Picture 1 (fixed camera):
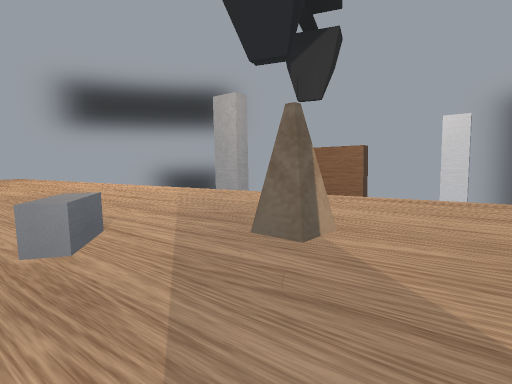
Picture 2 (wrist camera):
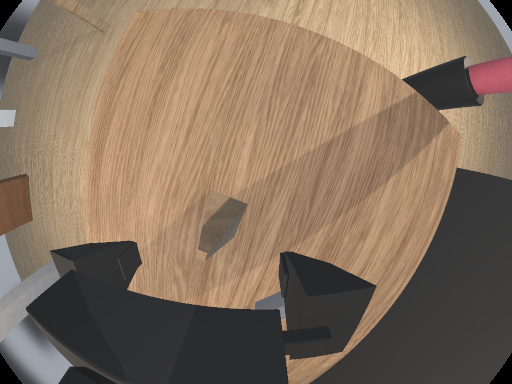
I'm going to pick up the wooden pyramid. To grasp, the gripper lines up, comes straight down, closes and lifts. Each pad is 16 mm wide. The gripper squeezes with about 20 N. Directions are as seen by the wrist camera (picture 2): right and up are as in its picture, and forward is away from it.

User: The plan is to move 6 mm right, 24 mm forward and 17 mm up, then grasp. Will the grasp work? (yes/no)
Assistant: no

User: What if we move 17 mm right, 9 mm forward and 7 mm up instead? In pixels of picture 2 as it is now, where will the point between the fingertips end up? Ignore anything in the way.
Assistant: (233, 245)

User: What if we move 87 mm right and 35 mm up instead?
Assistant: (355, 199)

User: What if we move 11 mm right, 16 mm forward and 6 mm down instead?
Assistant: (225, 262)

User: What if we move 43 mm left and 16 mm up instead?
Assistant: (137, 228)

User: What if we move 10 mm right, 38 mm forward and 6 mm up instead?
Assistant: (229, 236)

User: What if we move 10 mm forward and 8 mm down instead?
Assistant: (208, 267)

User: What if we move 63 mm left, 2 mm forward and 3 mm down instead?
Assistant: (120, 253)
